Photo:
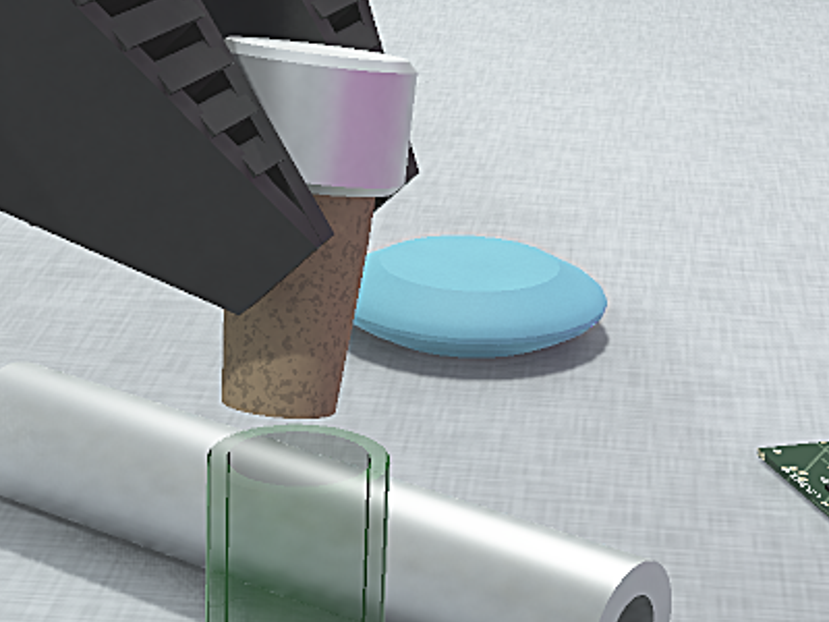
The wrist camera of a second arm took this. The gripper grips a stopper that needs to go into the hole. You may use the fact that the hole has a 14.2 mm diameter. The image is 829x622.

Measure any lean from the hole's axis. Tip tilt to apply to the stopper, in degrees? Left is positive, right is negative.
-5°
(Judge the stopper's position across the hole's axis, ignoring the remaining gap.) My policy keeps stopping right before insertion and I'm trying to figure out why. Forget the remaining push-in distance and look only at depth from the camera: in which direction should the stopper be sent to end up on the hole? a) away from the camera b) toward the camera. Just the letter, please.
a
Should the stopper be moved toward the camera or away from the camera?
away from the camera
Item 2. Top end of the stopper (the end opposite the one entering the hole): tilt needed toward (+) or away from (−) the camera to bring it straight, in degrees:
10°
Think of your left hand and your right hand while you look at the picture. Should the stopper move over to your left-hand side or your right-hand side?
It should move over to the right-hand side.
